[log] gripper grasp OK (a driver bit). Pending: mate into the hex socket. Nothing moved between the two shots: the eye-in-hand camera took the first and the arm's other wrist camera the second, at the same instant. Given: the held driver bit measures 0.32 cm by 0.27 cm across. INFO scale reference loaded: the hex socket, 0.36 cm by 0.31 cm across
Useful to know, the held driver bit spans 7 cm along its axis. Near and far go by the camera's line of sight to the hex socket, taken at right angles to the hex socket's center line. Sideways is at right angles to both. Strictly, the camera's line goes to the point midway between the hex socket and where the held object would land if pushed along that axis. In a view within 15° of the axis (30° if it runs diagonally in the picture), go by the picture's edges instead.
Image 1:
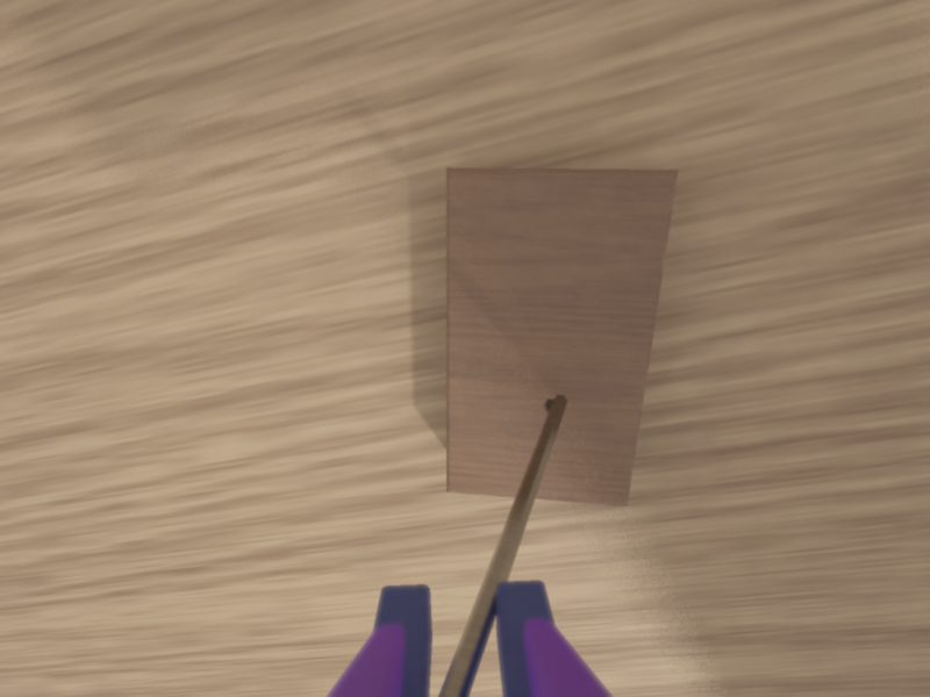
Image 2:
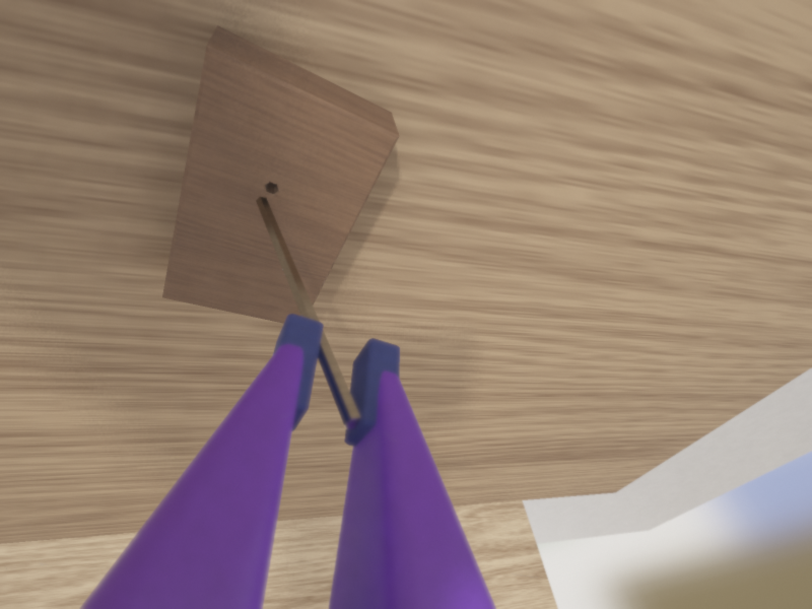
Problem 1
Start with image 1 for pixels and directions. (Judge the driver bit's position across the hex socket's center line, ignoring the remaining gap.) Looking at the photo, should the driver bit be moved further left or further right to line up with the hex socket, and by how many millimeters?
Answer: Further left, 2.1 mm
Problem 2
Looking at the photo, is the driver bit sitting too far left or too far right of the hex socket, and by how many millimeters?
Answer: Too far right, 2.1 mm
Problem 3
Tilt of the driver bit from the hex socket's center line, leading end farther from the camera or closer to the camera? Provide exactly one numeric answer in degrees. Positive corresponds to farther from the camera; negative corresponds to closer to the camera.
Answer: -4.8
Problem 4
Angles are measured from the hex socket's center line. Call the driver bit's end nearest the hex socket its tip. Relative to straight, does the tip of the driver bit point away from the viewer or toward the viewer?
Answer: toward
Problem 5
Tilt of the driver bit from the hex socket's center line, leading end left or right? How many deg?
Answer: Right, 15.2°
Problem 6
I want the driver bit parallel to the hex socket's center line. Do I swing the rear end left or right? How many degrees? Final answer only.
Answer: Right, 15.2°
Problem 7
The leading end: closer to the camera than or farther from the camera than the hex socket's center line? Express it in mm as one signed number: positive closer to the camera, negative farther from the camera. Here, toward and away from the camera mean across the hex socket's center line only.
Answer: 2.5
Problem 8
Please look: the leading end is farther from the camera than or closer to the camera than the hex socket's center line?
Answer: Closer
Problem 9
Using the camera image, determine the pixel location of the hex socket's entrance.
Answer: [552, 406]
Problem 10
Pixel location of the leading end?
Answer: [560, 399]
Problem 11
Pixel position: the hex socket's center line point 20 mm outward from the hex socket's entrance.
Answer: [558, 450]
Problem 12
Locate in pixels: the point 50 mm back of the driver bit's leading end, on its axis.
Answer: [492, 588]
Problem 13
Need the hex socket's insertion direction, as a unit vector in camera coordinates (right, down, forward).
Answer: [0.11, -0.33, 0.94]
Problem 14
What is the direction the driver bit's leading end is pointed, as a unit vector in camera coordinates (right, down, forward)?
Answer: [0.35, -0.43, 0.83]
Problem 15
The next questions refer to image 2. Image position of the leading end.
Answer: [261, 201]
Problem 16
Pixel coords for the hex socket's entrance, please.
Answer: [271, 188]
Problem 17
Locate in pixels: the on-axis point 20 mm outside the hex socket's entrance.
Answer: [266, 234]
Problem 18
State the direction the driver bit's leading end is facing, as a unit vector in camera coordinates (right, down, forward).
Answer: [-0.42, -0.67, 0.61]
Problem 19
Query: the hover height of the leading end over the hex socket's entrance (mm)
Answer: 2.7 mm
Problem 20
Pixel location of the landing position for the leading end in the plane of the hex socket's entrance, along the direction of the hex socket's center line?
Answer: [262, 195]
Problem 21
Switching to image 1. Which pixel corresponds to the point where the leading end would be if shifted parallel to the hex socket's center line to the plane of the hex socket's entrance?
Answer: [559, 394]
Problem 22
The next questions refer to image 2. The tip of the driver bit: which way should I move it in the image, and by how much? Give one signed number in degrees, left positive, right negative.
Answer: -14.9°
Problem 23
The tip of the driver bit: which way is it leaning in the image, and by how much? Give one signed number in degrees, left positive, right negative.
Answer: 14.9°
